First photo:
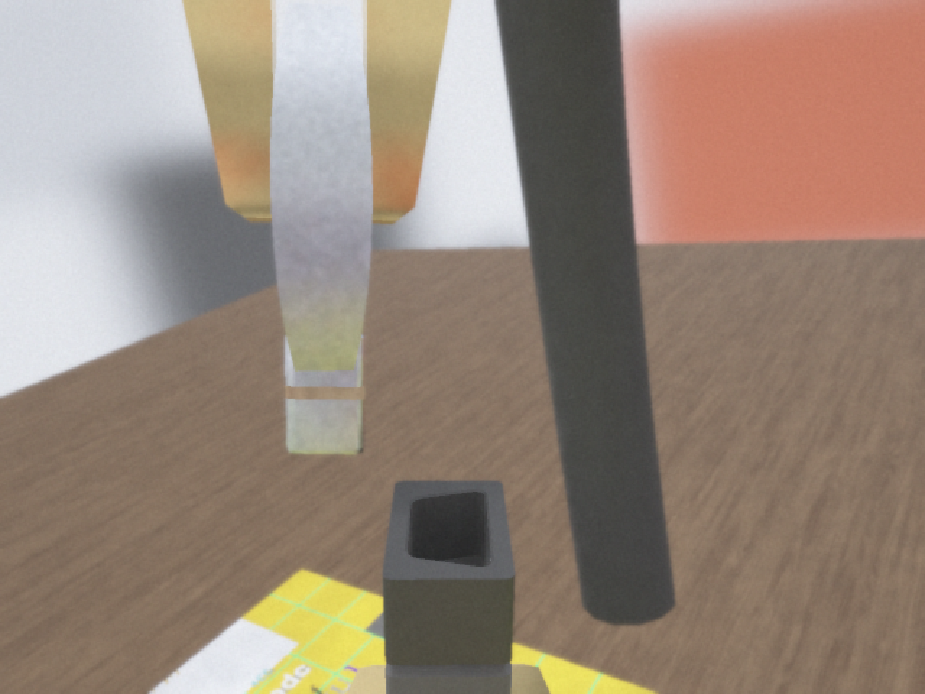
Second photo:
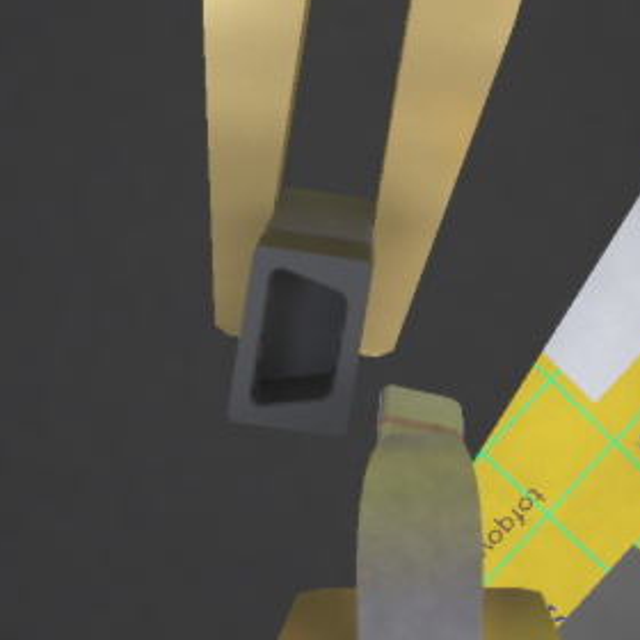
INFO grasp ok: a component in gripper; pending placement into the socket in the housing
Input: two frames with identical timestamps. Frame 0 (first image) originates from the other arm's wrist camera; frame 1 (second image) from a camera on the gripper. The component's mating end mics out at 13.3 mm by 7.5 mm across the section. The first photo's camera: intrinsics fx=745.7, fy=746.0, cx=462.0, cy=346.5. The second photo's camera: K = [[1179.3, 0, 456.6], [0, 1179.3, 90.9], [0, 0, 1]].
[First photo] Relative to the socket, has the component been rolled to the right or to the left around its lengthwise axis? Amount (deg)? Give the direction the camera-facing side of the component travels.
Right, 9 degrees
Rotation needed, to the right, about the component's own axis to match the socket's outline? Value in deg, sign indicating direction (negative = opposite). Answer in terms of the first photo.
-9
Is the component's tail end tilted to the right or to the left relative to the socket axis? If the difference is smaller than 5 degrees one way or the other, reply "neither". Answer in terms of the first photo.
neither
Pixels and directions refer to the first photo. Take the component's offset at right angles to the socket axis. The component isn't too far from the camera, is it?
Yes, it is.
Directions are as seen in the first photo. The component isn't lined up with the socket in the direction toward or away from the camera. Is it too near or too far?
Too far
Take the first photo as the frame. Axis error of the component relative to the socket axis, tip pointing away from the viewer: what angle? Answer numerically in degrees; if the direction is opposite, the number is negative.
-13
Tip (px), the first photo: (325, 441)
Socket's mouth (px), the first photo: (448, 524)
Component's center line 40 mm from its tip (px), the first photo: (320, 40)
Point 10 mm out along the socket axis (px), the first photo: (448, 431)
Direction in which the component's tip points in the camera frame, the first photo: [0.00, 1.00, 0.09]
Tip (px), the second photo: (420, 445)
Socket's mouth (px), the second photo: (300, 341)
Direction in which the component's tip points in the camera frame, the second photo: [-0.03, -0.30, 0.95]
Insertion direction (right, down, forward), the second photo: [-0.07, -0.07, 1.00]
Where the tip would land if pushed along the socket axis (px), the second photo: (418, 422)
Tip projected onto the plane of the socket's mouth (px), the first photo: (328, 492)
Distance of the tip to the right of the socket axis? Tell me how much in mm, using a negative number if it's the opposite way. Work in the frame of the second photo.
12
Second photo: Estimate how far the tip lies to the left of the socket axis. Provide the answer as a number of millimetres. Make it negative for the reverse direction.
-12
